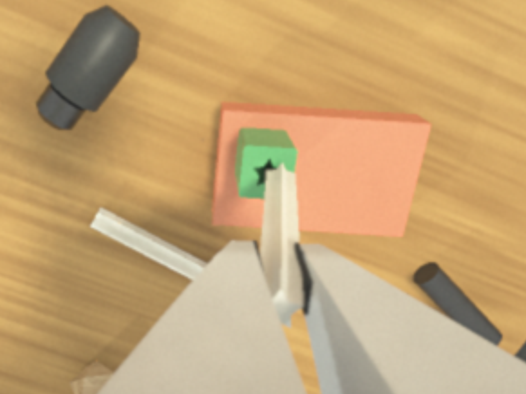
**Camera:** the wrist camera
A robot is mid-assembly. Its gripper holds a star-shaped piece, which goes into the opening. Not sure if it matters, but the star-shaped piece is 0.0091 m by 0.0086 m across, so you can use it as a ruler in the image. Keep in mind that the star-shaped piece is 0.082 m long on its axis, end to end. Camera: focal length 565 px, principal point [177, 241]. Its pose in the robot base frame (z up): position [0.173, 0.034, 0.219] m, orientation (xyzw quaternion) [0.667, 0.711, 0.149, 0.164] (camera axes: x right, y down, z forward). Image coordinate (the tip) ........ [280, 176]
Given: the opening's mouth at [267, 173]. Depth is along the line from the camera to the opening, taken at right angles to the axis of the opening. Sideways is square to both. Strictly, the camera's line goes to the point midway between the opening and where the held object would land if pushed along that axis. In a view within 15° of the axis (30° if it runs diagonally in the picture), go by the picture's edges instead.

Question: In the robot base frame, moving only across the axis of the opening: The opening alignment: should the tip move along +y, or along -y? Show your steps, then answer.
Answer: Move right ≈ -3.6 mm, along [-0.44, 0.90, 0.00]
Move farther from the camera ≈ -1.6 mm, along [0.90, 0.44, 0.00]
y: -3.6 × 0.9 + -1.6 × 0.44 = -3.9 mm
Final answer: -y

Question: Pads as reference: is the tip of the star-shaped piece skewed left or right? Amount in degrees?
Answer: 8° right

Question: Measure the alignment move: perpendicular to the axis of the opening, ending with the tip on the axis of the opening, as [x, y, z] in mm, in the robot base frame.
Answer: [0.2, -3.9, 0.0]

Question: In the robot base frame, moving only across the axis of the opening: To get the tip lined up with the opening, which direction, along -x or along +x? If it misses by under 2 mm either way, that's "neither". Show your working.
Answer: Move right ≈ -3.6 mm, along [-0.44, 0.90, 0.00]
Move farther from the camera ≈ -1.6 mm, along [0.90, 0.44, 0.00]
x: -3.6 × -0.44 + -1.6 × 0.9 = 0.1 mm
Final answer: neither

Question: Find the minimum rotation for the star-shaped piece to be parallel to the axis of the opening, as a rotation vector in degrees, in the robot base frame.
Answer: [-8, 0, 0]

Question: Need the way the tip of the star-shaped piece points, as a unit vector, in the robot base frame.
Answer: [-0.01, 0.13, -0.99]

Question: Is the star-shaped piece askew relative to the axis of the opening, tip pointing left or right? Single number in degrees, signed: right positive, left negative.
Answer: +7

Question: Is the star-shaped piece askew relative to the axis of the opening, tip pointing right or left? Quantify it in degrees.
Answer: 7° right

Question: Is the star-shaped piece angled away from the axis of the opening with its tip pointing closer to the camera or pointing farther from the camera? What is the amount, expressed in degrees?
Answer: 3° farther

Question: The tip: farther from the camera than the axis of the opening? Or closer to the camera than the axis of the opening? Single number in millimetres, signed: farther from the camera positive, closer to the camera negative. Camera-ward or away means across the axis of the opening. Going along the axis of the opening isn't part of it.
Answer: +1.6

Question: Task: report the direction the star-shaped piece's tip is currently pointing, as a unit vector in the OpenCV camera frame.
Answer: [0.17, -0.42, 0.89]

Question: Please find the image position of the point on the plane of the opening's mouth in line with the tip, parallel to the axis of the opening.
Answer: [279, 174]

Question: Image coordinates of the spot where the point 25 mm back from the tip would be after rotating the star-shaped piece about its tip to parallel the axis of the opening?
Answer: [291, 205]

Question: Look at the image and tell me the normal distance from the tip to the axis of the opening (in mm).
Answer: 3.9
